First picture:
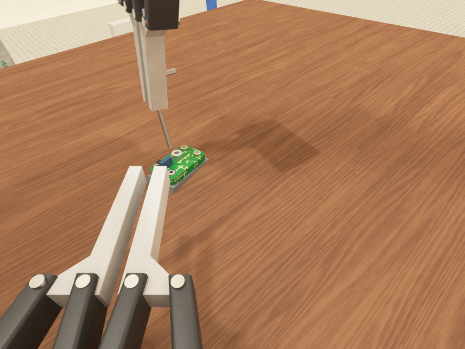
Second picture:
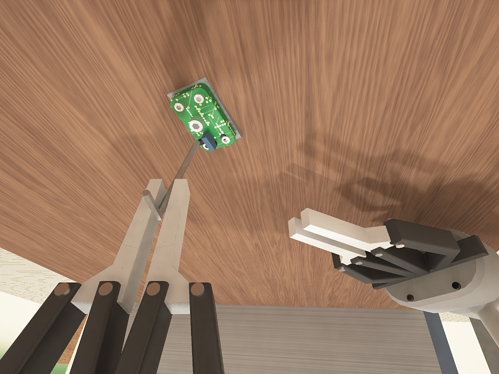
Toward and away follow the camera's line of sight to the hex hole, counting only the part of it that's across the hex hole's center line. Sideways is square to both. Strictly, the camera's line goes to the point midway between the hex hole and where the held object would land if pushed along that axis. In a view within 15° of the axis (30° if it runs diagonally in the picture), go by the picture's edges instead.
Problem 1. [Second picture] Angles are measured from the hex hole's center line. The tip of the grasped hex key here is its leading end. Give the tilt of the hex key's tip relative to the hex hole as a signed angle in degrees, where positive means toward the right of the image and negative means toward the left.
+5°
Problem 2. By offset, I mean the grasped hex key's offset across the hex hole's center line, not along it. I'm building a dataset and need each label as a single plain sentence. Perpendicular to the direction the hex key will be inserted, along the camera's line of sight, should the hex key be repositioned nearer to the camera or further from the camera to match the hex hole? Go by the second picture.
It should be repositioned nearer to the camera.
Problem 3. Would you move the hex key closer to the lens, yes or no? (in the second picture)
Yes
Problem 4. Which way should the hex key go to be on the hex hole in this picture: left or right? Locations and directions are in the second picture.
left
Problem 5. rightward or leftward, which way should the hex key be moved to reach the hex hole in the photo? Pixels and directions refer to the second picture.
leftward
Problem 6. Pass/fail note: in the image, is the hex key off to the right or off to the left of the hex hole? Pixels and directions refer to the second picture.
Off to the right
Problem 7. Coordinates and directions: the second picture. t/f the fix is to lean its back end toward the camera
true
